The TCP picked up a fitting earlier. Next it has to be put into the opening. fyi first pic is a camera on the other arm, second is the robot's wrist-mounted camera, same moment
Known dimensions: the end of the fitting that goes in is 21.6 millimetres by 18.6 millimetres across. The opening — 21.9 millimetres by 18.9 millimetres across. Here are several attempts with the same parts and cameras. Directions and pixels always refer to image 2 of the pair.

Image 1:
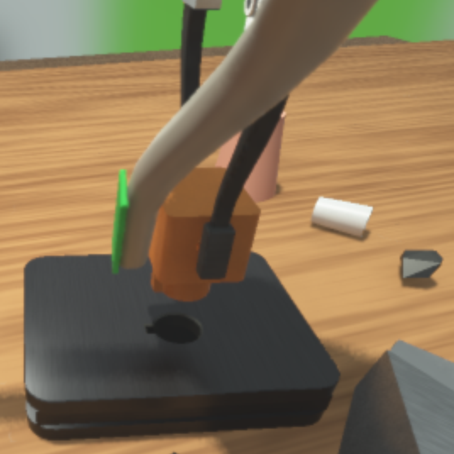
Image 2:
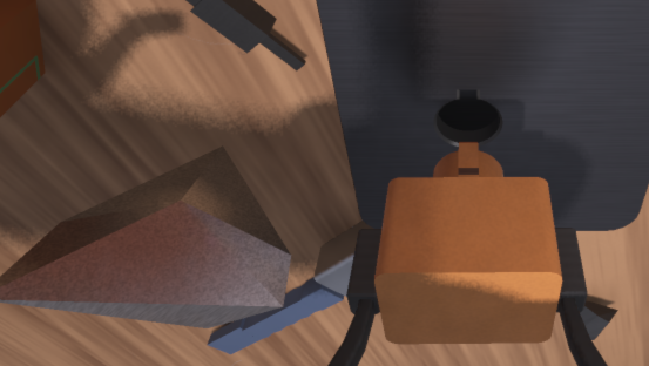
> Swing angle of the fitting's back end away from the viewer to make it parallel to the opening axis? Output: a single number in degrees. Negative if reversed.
0

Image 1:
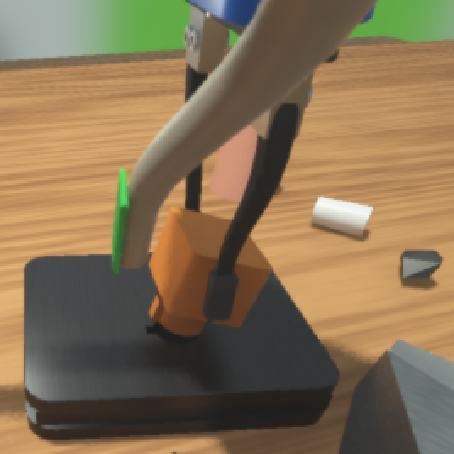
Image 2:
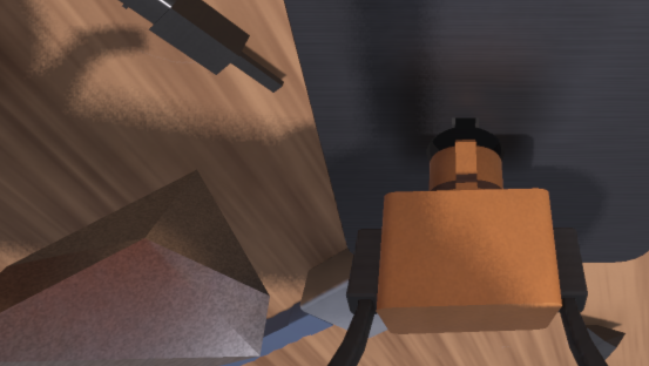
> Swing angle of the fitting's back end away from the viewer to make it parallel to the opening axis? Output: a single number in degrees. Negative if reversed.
-15
